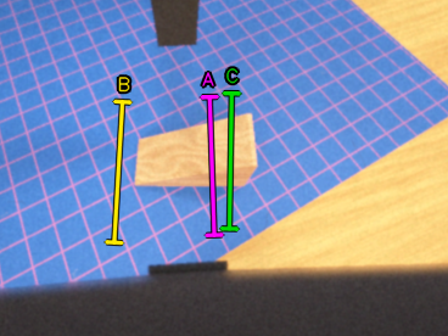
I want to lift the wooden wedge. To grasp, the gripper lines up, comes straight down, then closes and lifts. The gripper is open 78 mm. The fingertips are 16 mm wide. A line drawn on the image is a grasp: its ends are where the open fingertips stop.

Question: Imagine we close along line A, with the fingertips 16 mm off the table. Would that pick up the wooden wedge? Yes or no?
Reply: Yes
